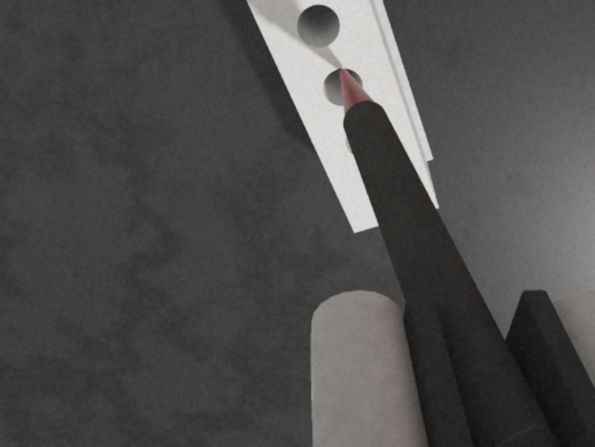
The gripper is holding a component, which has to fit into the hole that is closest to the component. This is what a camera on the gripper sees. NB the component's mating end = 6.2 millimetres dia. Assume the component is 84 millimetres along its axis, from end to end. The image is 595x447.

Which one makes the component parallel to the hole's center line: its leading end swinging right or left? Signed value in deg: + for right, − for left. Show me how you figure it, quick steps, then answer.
Leading end at (343, 71)
50 mm back along its center line: (412, 229)
If it were straight, that would be at (349, 237)
The difference has a component of 62.7 px right
At about 8.51 px/mm, that's 62.7 / 8.51 = 7.4 mm
Its back end leans asin(7.4 / 50) = 9° that way, so its leading end points left
=> +9

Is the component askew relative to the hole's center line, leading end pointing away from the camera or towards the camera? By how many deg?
Away, 1°

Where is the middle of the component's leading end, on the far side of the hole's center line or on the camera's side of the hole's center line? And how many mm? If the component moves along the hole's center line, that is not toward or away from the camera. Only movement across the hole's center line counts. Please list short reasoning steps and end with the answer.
Leading end at (343, 71), hole at (342, 87)
Gap along the axis ≈ 1.1 mm
Pushed straight in, it lands at (342, 69)
Its miss has a component of 18.5 px towards the camera
Scale that way ≈ 4.89 px/mm
Offset = 18.5 / 4.89 = 3.8 mm
=> Camera's side, 3.8 mm

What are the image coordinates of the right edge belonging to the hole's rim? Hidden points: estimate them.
(363, 86)

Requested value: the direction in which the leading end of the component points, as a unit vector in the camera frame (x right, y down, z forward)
[-0.10, -0.59, 0.80]
